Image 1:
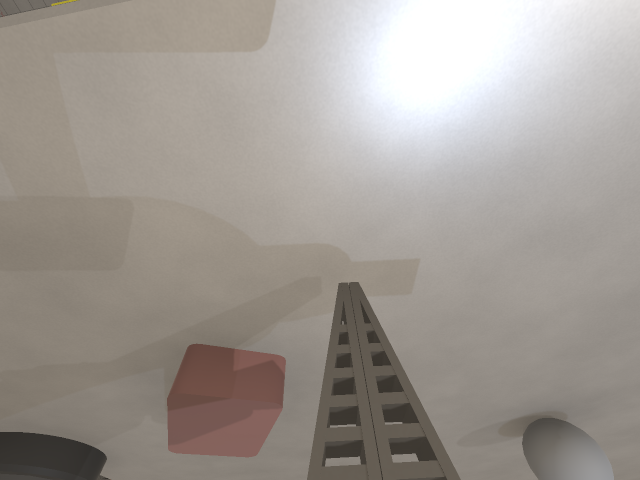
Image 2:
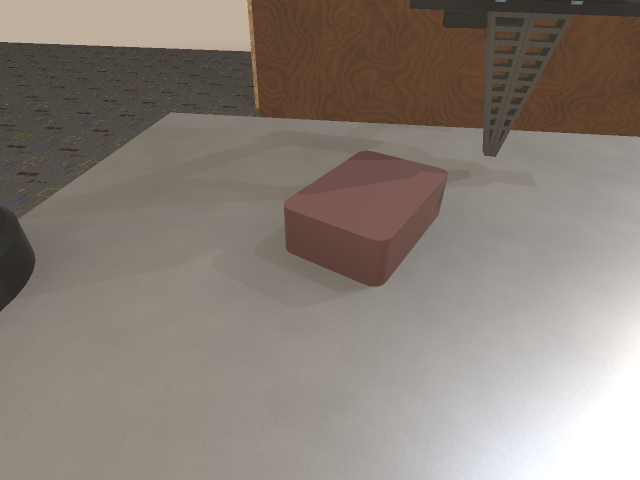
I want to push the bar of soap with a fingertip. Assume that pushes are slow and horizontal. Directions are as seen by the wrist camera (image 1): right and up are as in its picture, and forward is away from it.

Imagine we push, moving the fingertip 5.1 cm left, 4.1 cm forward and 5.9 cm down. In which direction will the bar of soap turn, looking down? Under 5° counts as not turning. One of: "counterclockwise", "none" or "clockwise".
none

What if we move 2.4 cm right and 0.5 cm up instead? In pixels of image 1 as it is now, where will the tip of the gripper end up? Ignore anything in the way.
[415, 277]

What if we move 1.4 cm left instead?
[308, 292]
